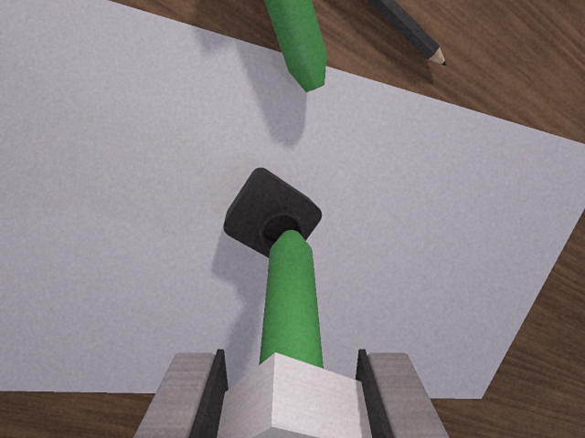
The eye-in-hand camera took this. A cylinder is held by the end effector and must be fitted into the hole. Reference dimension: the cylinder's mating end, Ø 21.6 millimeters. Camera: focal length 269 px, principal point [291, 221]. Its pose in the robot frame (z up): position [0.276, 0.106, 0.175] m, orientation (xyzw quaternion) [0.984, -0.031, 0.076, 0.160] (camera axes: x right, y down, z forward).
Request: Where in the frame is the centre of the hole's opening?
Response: [282, 233]

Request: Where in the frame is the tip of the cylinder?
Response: [291, 237]

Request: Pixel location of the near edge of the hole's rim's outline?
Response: [275, 216]

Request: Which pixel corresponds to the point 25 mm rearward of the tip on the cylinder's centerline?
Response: [291, 272]

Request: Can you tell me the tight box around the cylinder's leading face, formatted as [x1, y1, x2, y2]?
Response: [281, 230, 301, 245]

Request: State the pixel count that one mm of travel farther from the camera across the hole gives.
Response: 1.6

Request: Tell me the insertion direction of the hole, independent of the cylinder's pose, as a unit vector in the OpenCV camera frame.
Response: [-0.16, -0.31, 0.94]

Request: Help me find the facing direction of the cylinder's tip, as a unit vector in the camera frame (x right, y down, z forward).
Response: [0.00, -0.59, 0.80]

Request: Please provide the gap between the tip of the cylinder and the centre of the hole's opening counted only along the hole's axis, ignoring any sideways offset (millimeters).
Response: 6.8

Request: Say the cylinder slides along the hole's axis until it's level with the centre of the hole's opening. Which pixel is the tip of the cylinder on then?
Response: [289, 233]

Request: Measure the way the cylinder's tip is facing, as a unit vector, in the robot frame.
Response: [0.16, 0.30, -0.94]

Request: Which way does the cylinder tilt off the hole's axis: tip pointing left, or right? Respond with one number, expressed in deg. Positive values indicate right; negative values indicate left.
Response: 14

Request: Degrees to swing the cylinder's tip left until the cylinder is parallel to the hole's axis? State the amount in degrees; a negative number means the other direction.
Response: 14

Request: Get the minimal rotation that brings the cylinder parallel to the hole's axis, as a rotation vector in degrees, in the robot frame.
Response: [-18, 10, 0]

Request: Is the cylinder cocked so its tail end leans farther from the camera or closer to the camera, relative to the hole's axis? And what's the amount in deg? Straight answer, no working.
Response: 14 degrees farther

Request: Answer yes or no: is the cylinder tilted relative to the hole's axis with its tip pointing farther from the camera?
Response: No

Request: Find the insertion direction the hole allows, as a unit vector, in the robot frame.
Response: [0.00, 0.00, -1.00]
